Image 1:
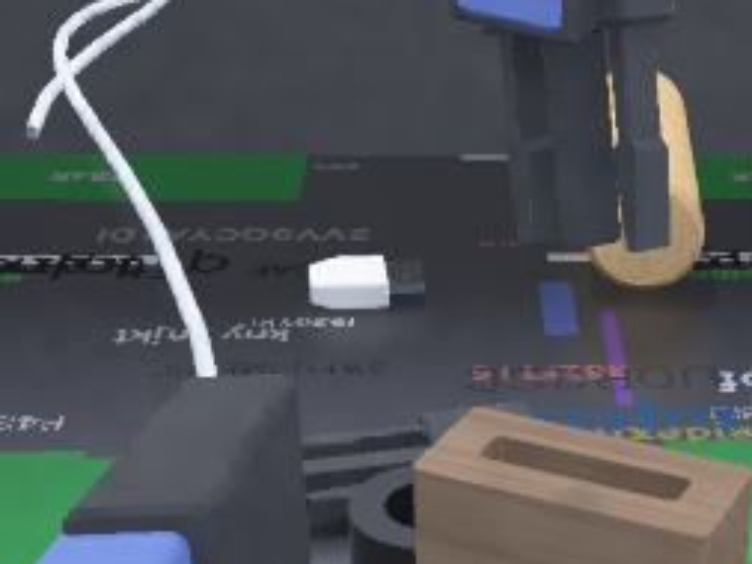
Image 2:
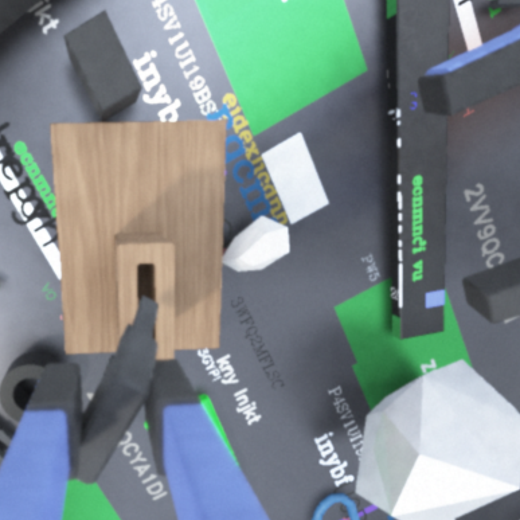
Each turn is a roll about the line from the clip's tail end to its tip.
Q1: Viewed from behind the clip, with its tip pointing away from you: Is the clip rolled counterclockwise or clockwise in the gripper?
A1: Clockwise
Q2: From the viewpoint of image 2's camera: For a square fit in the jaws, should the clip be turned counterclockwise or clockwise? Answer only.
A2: Counterclockwise
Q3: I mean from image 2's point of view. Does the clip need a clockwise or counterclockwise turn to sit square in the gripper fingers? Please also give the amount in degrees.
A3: Counterclockwise, 26°
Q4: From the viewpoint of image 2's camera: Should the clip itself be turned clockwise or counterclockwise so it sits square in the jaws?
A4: Counterclockwise
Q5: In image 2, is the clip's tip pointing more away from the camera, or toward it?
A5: Away
